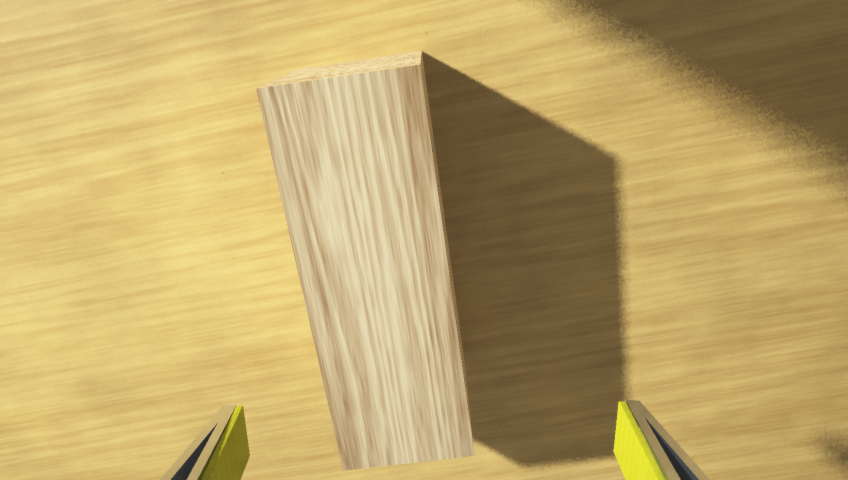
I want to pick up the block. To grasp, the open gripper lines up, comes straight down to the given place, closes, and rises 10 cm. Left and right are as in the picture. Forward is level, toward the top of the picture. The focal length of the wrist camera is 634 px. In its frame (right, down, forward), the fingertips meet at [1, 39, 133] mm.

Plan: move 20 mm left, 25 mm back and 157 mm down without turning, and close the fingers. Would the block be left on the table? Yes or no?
No

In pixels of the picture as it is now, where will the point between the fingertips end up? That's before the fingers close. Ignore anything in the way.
[384, 259]

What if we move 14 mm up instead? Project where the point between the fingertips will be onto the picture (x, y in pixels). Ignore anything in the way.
[431, 474]
